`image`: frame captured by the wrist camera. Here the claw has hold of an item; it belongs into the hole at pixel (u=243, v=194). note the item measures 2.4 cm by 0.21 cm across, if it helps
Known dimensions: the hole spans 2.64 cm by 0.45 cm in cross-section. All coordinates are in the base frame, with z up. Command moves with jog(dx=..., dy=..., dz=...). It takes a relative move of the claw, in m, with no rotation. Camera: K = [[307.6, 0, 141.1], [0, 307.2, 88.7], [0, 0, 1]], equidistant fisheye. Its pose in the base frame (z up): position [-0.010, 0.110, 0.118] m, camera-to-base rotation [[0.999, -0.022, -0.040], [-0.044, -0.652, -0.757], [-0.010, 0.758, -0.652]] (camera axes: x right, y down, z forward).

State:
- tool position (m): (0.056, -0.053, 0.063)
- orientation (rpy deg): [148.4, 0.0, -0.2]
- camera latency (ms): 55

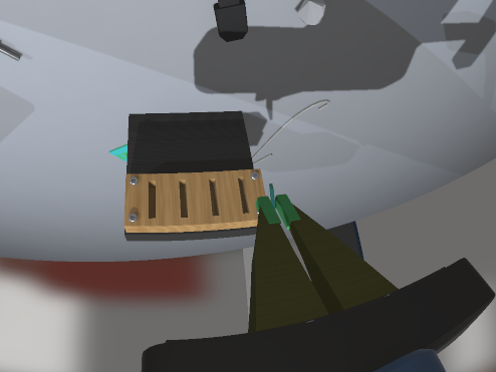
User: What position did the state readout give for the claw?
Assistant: (0.056, -0.053, 0.063)
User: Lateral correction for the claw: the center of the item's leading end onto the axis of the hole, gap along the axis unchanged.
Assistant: jog(dx=-0.017, dy=0.000, dz=-0.009)
